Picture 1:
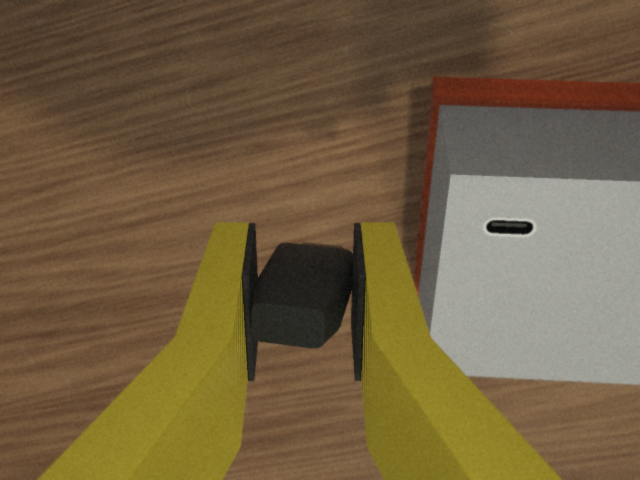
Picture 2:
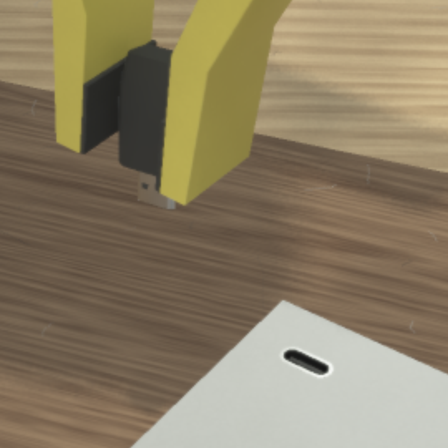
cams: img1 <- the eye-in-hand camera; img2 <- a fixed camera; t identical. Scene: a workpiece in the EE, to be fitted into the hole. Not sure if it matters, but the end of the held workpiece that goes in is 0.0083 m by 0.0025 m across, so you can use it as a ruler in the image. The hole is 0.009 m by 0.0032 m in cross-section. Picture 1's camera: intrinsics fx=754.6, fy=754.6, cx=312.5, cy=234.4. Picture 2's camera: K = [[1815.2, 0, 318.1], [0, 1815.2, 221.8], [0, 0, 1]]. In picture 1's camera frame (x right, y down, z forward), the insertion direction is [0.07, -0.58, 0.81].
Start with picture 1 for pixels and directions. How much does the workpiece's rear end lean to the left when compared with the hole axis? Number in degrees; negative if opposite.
5
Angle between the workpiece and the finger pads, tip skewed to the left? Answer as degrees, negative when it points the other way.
-11
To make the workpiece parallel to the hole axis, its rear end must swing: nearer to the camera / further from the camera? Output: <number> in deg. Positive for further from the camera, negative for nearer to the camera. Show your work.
Tip at [322, 250]
20 mm back along its center line: [299, 300]
If it were straight, that would be at [314, 329]
The difference has a component of 26.1 px nearer to the camera
At about 5.05 px/mm, that's 26.1 / 5.05 = 5.2 mm
Its rear end leans asin(5.2 / 20) = 15° that way, so its tip points further from the camera
Answer: 15
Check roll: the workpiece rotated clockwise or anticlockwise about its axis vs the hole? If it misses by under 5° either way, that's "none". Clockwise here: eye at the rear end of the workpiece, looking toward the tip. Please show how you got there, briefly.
Across its tip, its midline runs from [299, 247] to [345, 252]
Matched to the hole, that would run from [299, 247] to [345, 252]
So it's rolled about 0°
Answer: none
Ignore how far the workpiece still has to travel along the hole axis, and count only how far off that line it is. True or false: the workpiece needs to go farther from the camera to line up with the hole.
True
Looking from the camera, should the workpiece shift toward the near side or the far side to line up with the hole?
Far side
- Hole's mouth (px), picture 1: [509, 227]
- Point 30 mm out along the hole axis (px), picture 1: [536, 335]
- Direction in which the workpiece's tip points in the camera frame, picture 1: [0.18, -0.36, 0.91]
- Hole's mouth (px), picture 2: [306, 362]
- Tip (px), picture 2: [157, 203]
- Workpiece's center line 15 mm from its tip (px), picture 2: [158, 124]
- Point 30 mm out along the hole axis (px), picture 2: [309, 227]
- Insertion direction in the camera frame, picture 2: [-0.02, 0.78, 0.63]
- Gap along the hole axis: 16.1 mm
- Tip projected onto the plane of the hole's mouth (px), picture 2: [160, 272]
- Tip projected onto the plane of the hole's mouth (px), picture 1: [327, 199]
